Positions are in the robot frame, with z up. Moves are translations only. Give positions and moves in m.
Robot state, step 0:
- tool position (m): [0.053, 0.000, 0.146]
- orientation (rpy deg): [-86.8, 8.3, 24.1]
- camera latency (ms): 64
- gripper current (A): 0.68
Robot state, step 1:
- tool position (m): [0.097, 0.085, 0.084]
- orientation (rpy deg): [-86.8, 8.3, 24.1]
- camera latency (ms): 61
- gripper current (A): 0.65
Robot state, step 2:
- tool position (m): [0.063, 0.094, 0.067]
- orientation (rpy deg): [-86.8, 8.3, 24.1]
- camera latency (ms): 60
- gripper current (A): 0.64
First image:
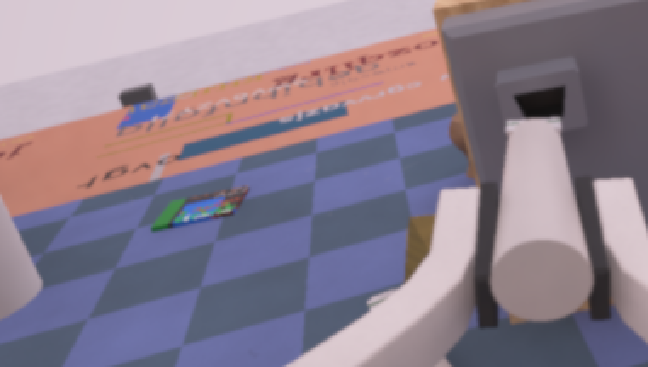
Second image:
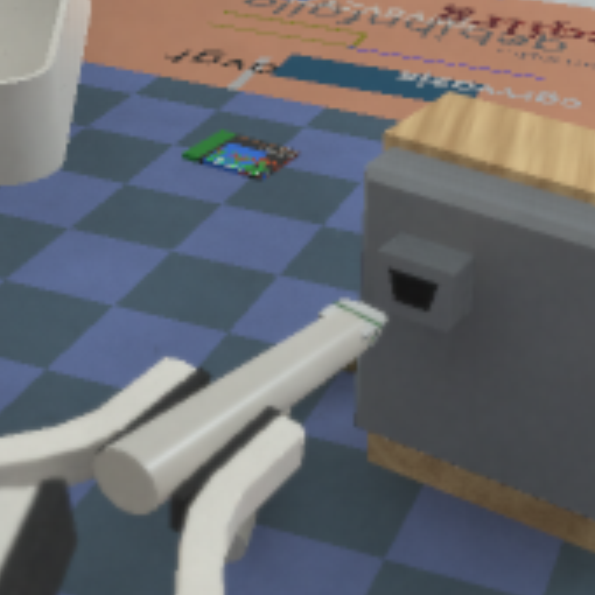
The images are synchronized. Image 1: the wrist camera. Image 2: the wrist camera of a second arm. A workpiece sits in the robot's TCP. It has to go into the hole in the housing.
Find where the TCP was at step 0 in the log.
[0.053, 0.000, 0.146]

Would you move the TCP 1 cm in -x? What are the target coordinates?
[0.053, 0.094, 0.067]

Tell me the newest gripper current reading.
0.64 A
